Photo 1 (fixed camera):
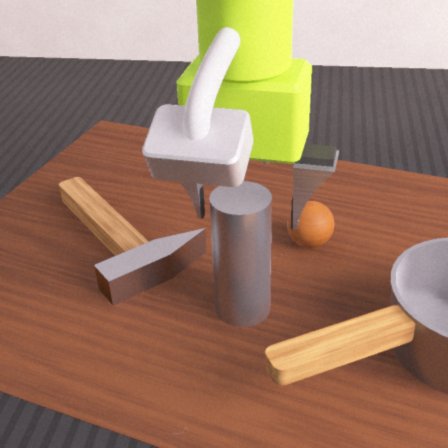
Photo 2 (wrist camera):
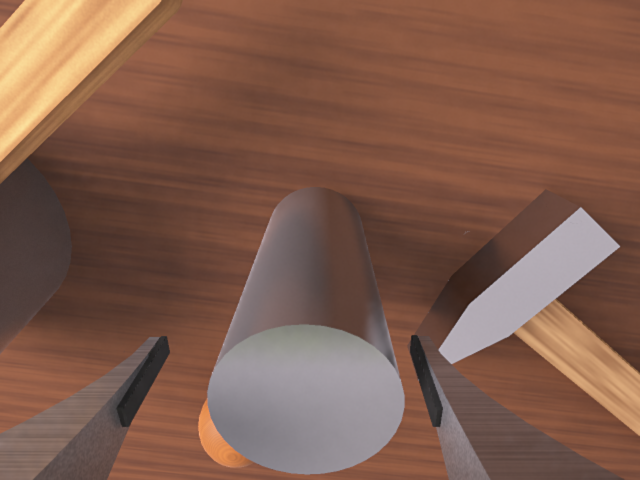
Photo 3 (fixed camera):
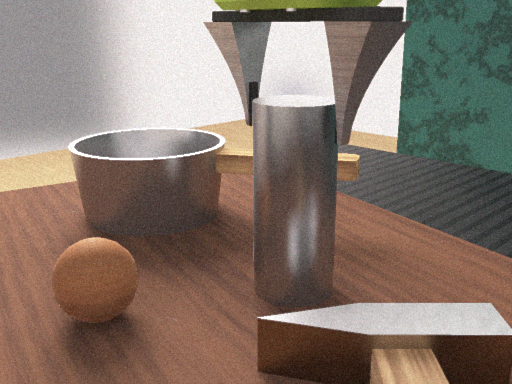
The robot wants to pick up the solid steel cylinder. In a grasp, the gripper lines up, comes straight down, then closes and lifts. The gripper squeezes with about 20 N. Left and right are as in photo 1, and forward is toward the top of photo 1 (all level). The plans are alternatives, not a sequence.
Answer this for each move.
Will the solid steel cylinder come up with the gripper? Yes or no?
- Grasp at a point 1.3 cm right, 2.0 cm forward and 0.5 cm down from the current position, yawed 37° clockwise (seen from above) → No
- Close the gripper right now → Yes
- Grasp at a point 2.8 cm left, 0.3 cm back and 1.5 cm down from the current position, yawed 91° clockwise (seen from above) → No
